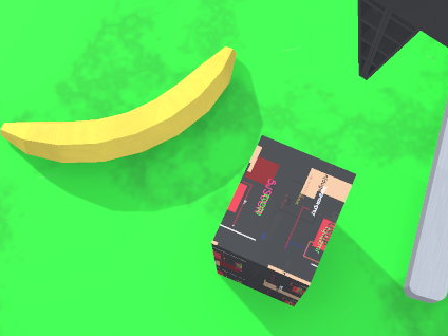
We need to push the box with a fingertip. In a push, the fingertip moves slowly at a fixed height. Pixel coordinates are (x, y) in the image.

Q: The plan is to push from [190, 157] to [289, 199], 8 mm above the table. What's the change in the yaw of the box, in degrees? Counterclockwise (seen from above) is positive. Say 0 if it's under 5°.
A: -44
